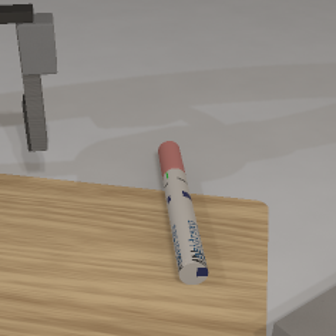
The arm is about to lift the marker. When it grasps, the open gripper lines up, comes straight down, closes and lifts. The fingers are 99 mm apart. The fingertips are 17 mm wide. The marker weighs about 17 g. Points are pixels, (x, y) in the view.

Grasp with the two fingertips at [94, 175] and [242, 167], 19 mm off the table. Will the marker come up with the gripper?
No.
